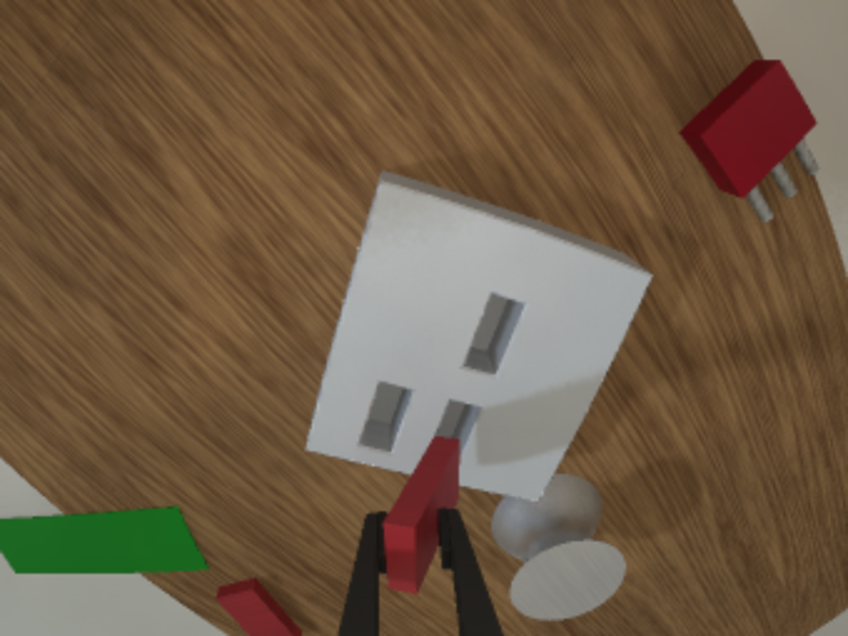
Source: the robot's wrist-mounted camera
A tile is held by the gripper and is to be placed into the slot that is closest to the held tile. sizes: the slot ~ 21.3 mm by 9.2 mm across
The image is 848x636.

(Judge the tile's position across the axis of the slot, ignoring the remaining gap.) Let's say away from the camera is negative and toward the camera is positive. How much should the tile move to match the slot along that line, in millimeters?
+2.9 mm
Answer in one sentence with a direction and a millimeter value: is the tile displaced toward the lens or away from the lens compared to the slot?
It is displaced 2.9 mm away from the lens.
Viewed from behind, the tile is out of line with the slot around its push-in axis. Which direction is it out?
Counterclockwise
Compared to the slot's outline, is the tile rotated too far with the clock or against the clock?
against
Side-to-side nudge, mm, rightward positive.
3.1 mm
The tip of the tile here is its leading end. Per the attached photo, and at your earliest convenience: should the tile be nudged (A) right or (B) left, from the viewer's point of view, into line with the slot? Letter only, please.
A
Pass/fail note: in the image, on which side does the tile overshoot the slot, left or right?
Left
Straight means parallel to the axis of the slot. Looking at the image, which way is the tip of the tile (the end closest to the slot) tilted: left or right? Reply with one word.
right
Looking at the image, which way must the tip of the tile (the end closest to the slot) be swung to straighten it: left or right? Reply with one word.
left
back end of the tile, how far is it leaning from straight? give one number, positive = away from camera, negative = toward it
-8°
